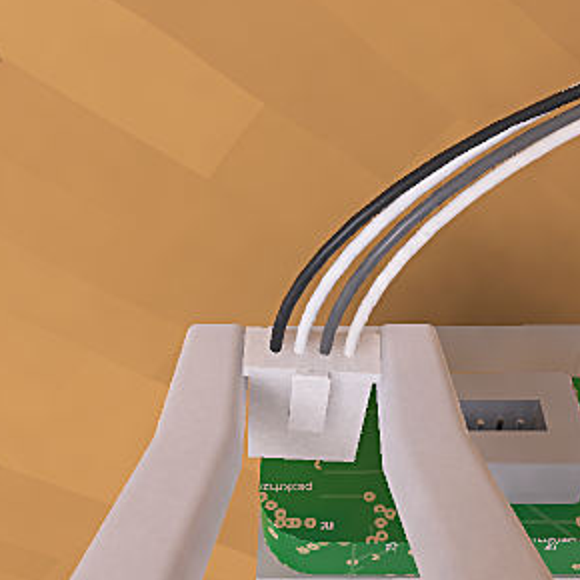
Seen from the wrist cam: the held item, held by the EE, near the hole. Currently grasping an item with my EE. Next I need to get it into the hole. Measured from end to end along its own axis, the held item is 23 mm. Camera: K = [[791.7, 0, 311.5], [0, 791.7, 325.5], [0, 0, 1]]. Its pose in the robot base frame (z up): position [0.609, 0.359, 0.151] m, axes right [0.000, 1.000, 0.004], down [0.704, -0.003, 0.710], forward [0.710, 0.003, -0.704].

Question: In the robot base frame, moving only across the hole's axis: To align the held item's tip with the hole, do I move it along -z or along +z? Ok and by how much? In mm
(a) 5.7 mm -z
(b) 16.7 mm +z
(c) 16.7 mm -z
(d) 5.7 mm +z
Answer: a
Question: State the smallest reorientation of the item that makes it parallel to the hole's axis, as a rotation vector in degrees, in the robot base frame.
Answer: [0, -7, 4]
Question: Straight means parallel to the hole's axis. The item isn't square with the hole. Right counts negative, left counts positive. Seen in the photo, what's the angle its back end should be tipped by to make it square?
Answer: 5°
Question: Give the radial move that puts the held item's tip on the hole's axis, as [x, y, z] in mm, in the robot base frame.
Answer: [0.0, 28.6, -5.7]
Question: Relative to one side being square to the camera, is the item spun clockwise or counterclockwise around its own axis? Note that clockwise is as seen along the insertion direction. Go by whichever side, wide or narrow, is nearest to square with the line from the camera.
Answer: counterclockwise
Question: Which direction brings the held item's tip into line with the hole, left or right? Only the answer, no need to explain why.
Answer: right
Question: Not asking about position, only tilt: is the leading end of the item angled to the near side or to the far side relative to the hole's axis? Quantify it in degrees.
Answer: far side, 6°
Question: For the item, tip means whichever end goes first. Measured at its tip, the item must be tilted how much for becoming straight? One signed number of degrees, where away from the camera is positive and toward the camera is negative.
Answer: -6°
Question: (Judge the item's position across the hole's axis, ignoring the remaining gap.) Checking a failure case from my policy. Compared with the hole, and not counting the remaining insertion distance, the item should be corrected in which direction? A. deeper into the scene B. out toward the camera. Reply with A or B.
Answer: A
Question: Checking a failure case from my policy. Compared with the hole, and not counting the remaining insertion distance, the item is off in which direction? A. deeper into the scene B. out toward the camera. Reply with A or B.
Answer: B
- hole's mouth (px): (492,415)
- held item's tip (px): (301,443)
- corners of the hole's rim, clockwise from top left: (439,400), (539,400), (547,430), (443,431)
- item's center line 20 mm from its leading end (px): (311,362)
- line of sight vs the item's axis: 30°
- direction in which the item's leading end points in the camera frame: [-0.07, 0.61, 0.79]
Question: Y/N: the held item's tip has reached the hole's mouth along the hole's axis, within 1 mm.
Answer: yes
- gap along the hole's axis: 0.9 mm
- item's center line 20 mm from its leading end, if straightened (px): (300,348)
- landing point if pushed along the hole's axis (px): (301,447)
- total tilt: 8°
